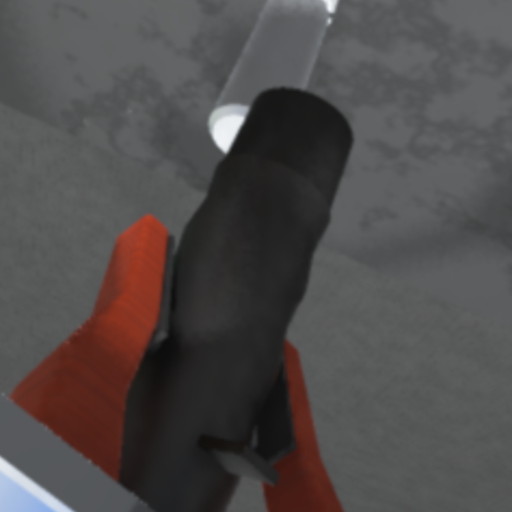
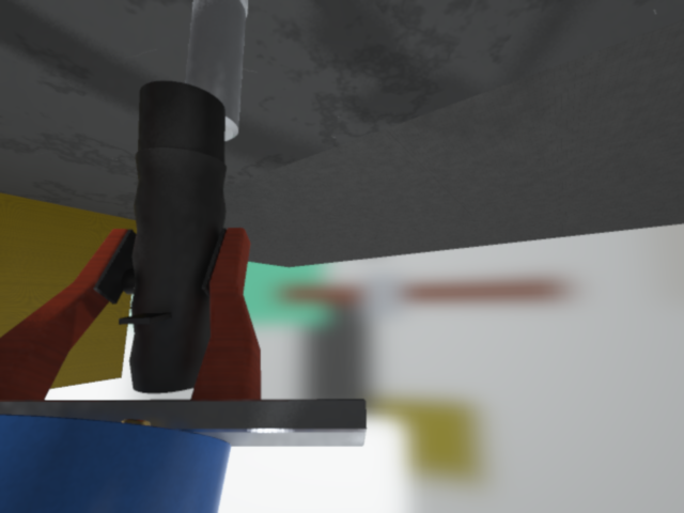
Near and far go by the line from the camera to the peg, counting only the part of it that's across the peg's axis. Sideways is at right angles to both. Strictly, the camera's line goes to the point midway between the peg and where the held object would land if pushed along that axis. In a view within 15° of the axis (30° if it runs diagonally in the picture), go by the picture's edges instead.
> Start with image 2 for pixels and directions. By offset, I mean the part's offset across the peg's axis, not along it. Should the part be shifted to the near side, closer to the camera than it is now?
No

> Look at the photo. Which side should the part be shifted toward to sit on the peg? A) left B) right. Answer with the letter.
B

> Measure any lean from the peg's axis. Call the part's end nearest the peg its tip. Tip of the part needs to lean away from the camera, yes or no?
Yes

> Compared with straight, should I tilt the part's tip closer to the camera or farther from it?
Farther from the camera.

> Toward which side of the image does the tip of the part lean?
Left

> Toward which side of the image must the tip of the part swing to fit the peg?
Right

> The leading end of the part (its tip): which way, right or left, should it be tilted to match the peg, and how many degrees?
Right, 3.7°
